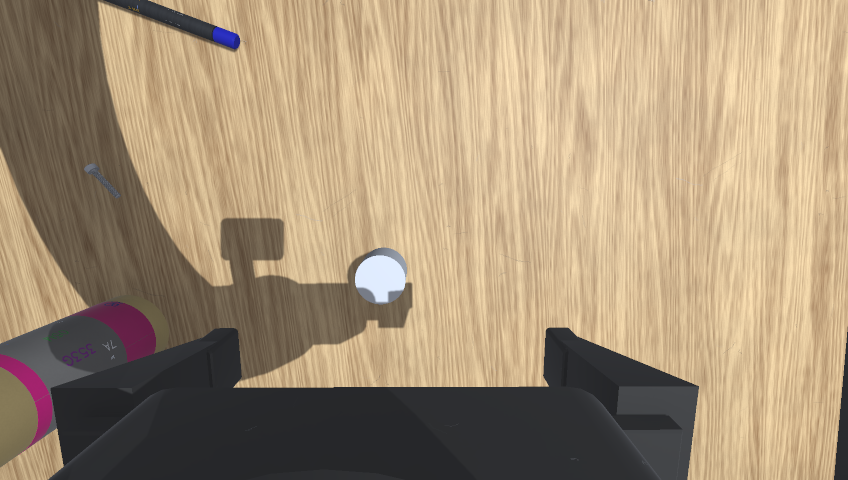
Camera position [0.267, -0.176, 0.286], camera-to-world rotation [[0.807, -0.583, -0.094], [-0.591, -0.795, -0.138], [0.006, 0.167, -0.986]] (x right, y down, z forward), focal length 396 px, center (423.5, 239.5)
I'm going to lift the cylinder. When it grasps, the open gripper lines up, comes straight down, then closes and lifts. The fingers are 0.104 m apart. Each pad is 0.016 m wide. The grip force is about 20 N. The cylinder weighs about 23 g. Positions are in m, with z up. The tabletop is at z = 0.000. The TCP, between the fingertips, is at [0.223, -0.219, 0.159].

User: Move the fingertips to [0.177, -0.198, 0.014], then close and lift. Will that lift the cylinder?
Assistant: Yes

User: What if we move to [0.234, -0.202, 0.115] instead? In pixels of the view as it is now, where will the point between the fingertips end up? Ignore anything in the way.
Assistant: [397, 265]

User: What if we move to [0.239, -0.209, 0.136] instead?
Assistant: [414, 285]

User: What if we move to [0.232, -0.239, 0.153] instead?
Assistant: [446, 374]

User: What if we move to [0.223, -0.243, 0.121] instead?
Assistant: [430, 354]

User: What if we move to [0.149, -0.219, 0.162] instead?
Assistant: [225, 473]

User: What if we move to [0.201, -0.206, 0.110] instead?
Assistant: [346, 308]

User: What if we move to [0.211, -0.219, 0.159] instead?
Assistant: [366, 371]

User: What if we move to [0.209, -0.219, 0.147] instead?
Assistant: [367, 357]
